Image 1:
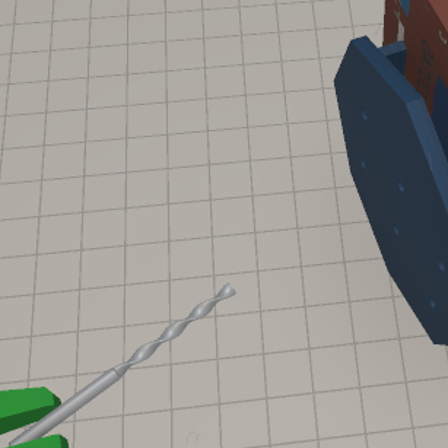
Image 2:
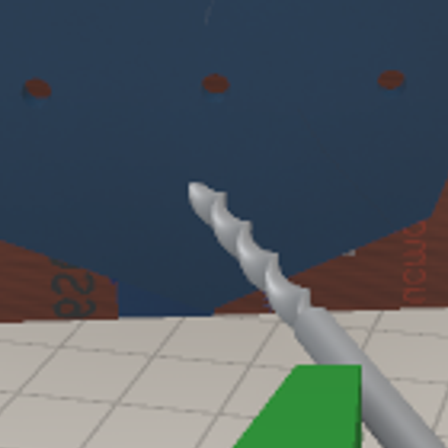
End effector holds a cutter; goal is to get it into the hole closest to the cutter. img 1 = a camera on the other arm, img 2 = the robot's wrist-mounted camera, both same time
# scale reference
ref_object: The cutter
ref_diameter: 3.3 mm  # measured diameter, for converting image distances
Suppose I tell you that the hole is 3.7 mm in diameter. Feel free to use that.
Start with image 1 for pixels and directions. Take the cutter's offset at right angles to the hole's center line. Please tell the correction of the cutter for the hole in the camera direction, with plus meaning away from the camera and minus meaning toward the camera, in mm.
+2.8 mm

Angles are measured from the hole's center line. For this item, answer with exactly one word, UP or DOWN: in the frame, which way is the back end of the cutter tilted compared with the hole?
DOWN

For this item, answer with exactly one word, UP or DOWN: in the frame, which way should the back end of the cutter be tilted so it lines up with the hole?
UP

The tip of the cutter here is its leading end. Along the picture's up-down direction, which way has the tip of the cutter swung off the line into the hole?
Upward

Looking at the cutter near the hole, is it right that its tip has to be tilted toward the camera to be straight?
Yes

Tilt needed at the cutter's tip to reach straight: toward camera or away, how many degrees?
Toward, 8.4°

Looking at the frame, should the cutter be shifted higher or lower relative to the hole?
Lower

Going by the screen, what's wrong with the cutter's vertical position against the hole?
It's high
